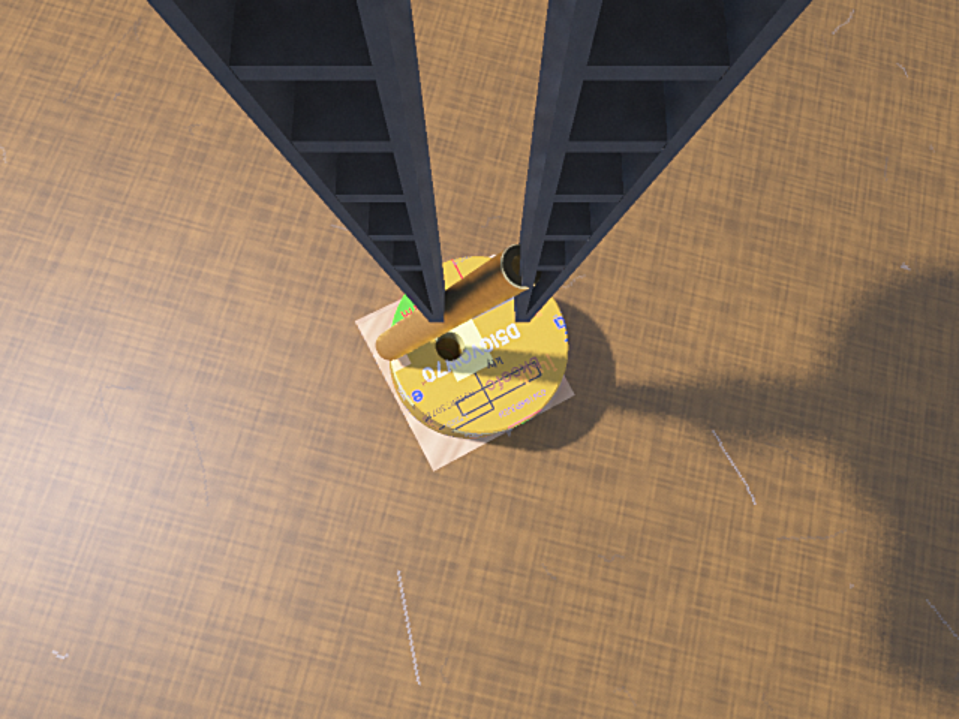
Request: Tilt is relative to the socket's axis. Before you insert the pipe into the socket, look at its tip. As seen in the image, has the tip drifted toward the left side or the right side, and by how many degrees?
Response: The left side, 17 degrees
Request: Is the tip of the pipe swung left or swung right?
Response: It's swung left.
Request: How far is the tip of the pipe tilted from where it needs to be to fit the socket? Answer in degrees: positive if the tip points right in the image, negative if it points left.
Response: -17°
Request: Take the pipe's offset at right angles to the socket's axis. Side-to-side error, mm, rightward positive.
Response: -14.9 mm
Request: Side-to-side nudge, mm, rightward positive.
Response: 14.9 mm
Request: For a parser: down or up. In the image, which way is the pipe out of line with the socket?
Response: down
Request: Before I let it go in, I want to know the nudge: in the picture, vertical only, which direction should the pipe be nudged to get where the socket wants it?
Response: Up
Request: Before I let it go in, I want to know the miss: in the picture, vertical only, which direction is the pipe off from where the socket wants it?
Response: Down
